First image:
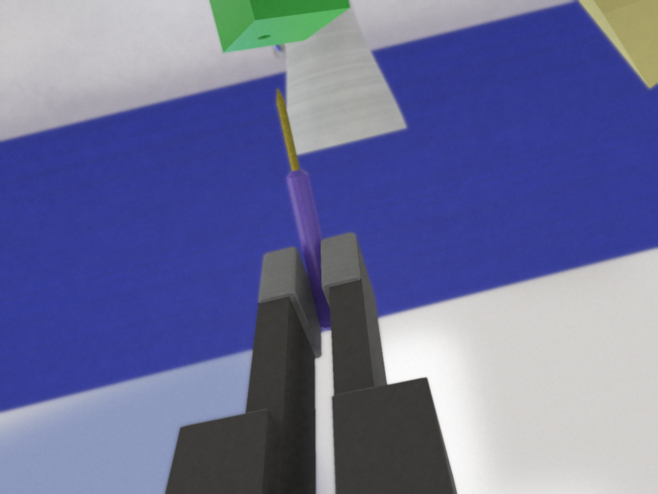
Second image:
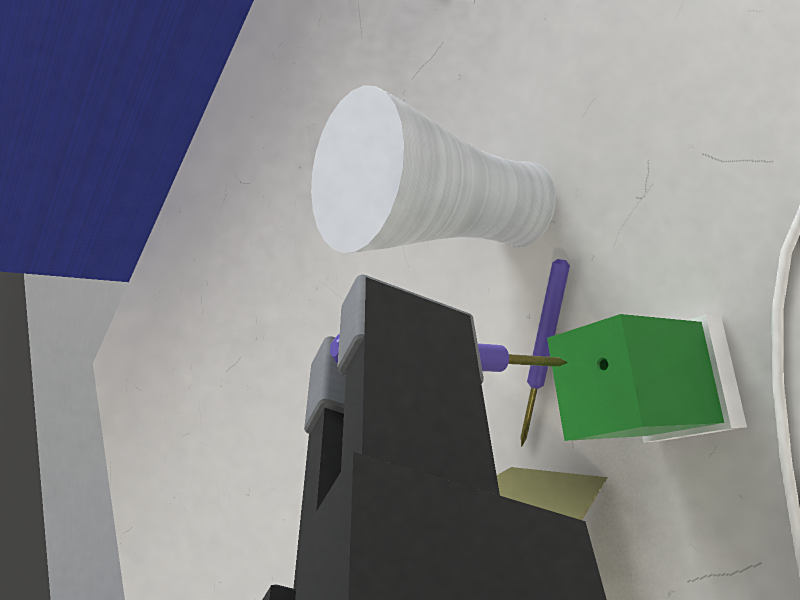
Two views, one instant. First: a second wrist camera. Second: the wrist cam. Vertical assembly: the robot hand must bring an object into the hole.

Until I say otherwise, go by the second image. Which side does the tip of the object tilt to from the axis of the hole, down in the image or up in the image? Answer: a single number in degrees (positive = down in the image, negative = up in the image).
1

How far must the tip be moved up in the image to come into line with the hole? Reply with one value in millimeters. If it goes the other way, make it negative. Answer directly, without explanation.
0

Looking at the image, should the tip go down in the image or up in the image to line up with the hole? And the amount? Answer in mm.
0 mm

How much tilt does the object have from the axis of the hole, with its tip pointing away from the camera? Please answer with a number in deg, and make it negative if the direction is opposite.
1

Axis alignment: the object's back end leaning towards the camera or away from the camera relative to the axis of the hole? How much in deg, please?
towards, 1°

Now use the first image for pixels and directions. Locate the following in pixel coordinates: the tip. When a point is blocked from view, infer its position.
(277, 88)

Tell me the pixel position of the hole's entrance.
(264, 37)

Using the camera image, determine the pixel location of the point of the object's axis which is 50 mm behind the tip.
(316, 262)

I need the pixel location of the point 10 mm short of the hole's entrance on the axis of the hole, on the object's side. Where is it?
(273, 74)

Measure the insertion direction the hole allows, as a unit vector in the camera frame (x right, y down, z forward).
[-0.23, -0.96, -0.18]

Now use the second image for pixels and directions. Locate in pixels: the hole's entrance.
(602, 364)

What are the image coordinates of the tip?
(567, 362)

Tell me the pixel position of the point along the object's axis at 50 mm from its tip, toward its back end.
(414, 353)

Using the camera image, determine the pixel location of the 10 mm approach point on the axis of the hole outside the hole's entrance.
(577, 364)

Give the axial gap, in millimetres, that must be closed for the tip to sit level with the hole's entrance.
14 mm

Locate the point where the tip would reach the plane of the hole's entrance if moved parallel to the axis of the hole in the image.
(601, 363)

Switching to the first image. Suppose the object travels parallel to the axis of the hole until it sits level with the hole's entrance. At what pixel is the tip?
(264, 37)
